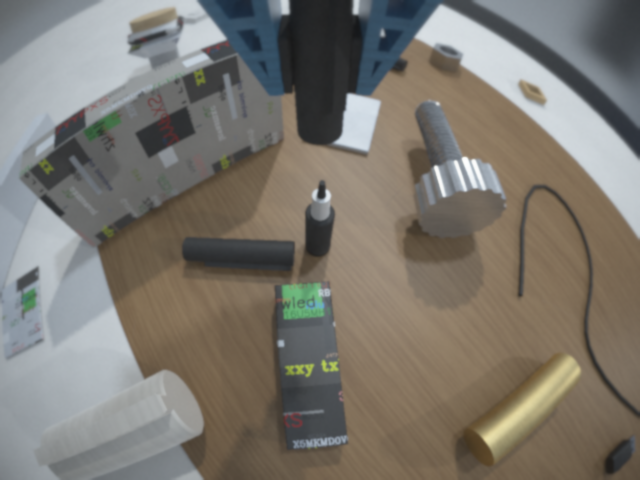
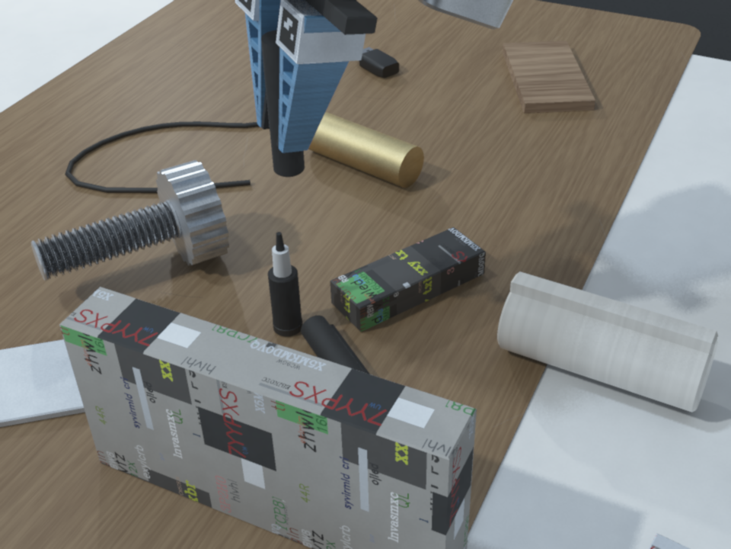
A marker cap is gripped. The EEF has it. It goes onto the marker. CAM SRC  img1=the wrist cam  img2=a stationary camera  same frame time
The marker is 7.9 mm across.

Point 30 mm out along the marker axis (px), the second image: (272, 172)
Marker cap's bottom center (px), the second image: (289, 168)
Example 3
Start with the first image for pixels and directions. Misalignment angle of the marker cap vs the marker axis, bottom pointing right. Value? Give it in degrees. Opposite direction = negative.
2
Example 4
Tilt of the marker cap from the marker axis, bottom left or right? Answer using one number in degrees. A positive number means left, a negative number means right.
-2
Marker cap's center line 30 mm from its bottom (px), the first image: (320, 29)
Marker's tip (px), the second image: (278, 233)
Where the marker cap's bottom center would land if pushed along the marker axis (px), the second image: (294, 231)
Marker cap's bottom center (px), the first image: (320, 130)
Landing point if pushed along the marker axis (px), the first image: (316, 196)
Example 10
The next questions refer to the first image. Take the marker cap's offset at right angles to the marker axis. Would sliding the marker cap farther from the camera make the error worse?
No
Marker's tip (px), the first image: (322, 182)
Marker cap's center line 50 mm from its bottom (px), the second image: (279, 54)
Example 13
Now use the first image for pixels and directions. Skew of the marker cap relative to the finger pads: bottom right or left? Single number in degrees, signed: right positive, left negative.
0
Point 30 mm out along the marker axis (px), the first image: (326, 119)
